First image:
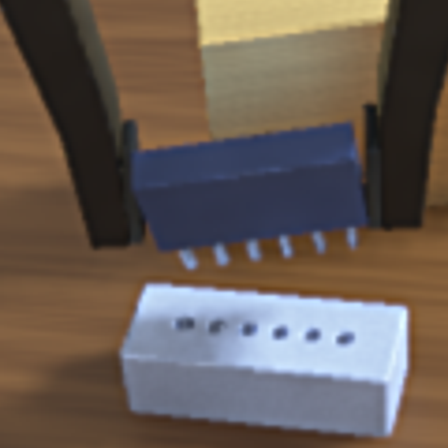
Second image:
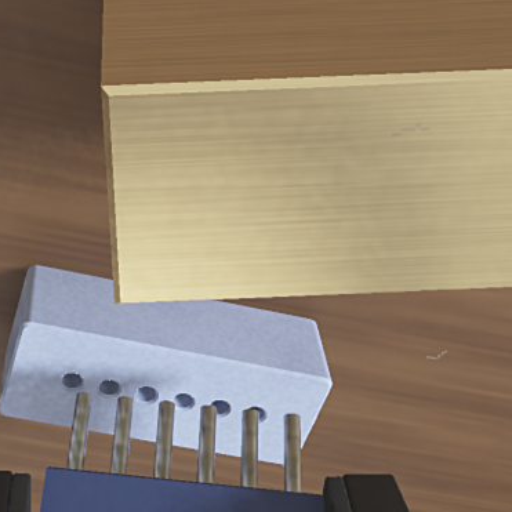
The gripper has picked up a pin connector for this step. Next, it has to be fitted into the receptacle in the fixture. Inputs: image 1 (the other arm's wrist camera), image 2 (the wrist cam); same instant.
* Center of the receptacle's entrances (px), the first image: (263, 330)
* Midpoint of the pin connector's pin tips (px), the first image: (272, 252)
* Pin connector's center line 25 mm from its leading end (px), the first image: (246, 170)
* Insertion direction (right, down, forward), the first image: [0.10, 0.59, 0.80]
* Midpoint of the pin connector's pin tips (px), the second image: (187, 405)
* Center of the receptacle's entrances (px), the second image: (164, 399)
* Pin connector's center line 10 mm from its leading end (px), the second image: (182, 489)
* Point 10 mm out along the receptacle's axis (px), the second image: (168, 459)
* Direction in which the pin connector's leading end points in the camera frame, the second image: [0.09, -0.77, 0.63]
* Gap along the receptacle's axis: 0.87 cm
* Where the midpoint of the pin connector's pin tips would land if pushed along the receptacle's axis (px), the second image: (183, 355)
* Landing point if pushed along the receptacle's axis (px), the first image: (275, 295)
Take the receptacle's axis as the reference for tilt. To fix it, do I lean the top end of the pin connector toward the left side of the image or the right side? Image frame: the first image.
Right side
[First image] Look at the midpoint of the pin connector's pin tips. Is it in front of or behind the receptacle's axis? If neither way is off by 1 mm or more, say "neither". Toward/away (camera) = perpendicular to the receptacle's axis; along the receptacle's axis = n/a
Behind
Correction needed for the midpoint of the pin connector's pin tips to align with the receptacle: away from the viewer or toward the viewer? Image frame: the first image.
Toward
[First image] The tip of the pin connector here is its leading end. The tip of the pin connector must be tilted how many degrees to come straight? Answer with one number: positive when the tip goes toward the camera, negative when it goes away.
+22°
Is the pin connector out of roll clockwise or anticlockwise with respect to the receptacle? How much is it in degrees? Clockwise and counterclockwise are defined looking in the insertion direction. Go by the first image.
Anticlockwise, 13°
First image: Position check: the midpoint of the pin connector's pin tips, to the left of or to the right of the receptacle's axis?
Right
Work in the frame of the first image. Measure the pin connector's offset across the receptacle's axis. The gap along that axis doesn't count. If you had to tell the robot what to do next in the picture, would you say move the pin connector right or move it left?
I'd say move it left.
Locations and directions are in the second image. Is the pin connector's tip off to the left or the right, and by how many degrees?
The right, 8°
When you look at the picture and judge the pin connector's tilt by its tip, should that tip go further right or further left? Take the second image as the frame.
The tip should go further left.
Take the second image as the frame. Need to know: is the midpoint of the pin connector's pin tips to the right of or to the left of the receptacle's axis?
Right
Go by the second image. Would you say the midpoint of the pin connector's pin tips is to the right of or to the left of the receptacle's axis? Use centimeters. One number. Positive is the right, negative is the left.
0.29
